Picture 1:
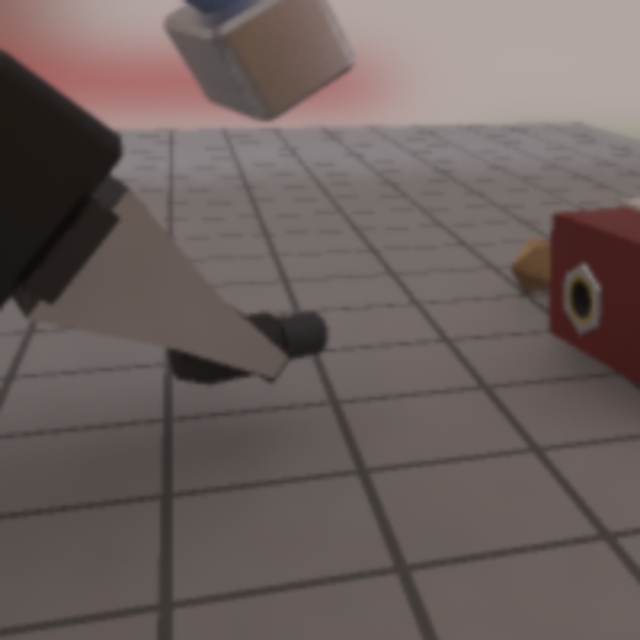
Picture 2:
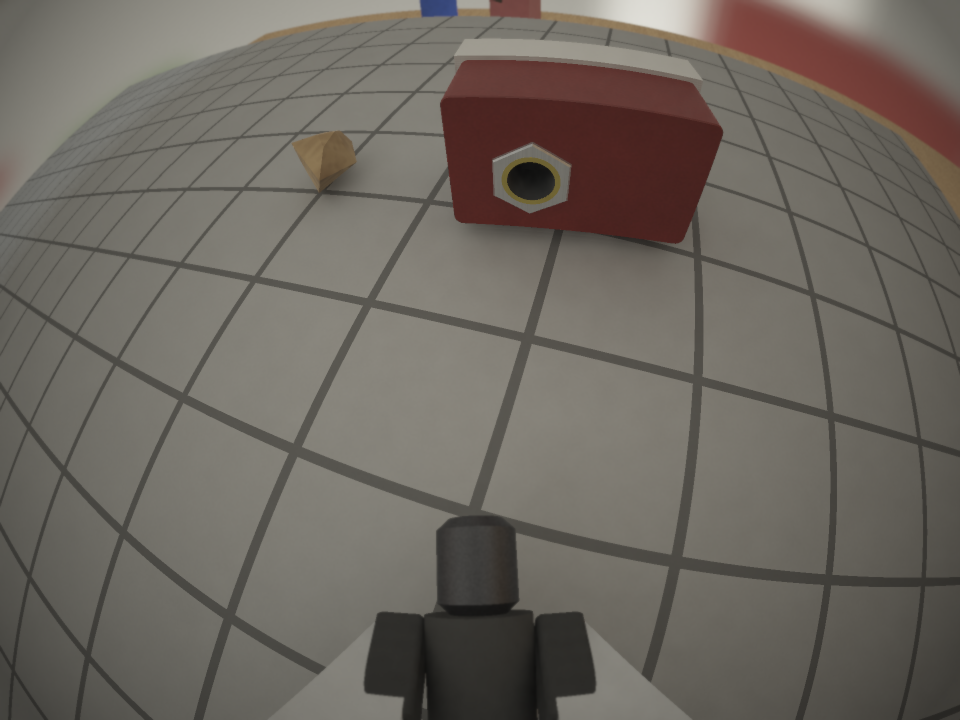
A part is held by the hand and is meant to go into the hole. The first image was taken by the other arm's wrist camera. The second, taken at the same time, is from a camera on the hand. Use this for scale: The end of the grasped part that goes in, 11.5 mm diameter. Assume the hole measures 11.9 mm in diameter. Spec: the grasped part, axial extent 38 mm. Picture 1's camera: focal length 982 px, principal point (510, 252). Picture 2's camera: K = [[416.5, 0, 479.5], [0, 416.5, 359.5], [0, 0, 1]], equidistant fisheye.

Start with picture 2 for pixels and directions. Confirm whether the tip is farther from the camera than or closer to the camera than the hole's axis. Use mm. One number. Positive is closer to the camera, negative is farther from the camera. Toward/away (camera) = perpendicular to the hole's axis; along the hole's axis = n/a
0
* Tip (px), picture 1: (321, 331)
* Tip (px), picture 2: (475, 519)
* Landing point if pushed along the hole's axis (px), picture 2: (521, 181)
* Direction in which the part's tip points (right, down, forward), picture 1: [0.79, -0.13, 0.60]
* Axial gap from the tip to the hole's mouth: 78 mm
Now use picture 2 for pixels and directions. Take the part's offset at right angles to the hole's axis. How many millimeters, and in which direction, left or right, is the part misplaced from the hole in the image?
2 mm, left
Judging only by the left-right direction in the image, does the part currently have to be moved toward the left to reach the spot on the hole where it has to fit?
No
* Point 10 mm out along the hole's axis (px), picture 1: (551, 303)
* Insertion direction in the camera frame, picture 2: [0.14, -0.86, 0.49]
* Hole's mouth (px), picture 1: (580, 299)
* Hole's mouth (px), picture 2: (531, 181)
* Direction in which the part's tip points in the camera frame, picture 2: [-0.03, -0.87, 0.50]
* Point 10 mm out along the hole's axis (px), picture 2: (528, 206)
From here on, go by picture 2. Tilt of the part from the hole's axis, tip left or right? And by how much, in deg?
10° left
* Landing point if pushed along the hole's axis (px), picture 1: (576, 297)
